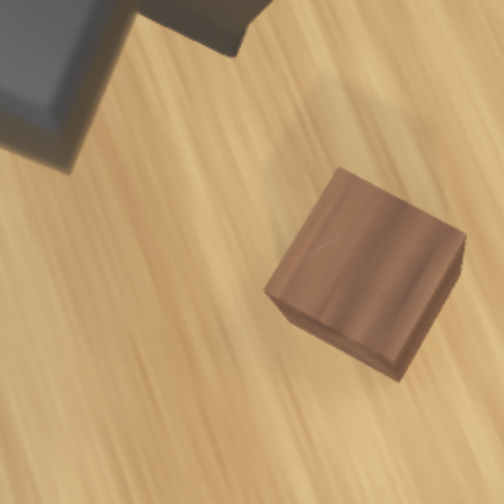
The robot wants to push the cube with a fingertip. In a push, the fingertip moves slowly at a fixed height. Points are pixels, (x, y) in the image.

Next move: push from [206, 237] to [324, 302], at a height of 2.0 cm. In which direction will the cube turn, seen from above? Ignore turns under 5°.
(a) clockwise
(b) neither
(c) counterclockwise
c
